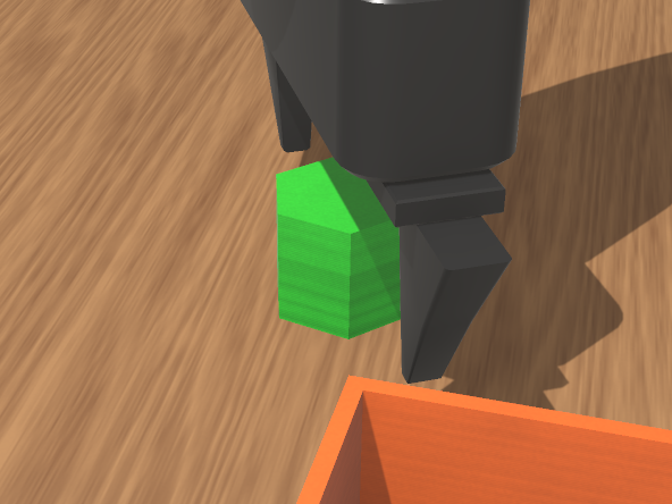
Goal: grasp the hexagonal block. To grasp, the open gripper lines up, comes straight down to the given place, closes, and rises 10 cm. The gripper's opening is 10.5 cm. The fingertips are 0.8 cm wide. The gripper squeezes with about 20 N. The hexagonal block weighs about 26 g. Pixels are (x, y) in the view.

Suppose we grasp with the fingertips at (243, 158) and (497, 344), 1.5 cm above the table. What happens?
It's held firmly, and lifts cleanly.
